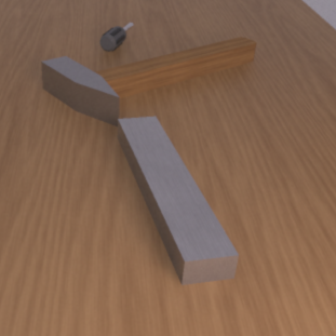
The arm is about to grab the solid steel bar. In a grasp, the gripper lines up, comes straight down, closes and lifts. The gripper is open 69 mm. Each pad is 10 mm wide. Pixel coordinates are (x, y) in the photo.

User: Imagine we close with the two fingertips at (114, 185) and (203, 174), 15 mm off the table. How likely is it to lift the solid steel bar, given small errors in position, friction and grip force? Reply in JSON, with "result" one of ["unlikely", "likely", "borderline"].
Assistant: {"result": "likely"}
